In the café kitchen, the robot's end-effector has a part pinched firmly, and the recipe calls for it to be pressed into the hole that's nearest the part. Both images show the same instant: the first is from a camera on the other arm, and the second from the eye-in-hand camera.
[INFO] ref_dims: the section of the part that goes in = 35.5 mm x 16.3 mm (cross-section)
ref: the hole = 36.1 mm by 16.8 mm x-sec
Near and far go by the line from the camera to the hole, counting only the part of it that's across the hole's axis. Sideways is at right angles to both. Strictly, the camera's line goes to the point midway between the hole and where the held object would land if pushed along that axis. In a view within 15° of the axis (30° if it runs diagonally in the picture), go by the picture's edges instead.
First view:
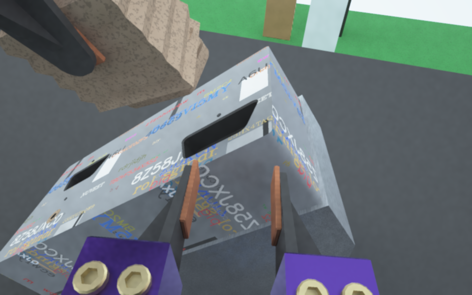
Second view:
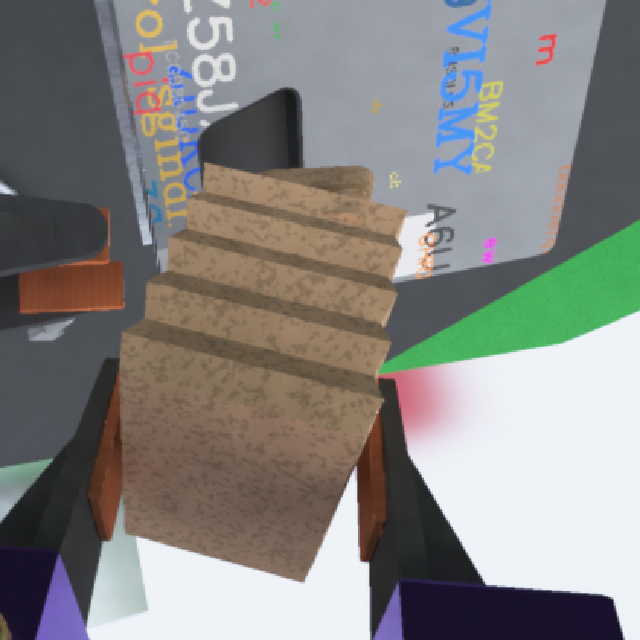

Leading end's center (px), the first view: (164, 83)
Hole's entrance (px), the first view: (215, 131)
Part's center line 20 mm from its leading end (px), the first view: (122, 42)
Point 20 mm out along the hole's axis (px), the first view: (182, 90)
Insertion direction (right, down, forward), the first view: [0.55, 0.69, 0.47]
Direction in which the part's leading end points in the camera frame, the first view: [0.41, 0.40, 0.82]
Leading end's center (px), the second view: (294, 252)
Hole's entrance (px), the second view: (254, 197)
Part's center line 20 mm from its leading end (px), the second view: (265, 353)
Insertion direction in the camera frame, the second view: [-0.22, -0.58, 0.79]
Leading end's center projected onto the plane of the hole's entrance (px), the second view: (255, 178)
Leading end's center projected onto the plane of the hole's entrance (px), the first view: (207, 135)

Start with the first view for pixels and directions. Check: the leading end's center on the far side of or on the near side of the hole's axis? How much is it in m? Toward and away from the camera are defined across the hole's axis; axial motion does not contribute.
0.0020 m to the far side

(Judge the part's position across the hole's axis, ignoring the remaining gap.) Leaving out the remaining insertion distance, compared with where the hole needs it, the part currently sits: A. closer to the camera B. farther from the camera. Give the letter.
B

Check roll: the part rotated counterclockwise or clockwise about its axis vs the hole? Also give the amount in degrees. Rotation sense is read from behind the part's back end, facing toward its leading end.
11 degrees clockwise

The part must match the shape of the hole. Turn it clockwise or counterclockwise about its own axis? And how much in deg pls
11 degrees counterclockwise

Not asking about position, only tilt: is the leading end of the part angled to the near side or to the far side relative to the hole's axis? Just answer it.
Far side
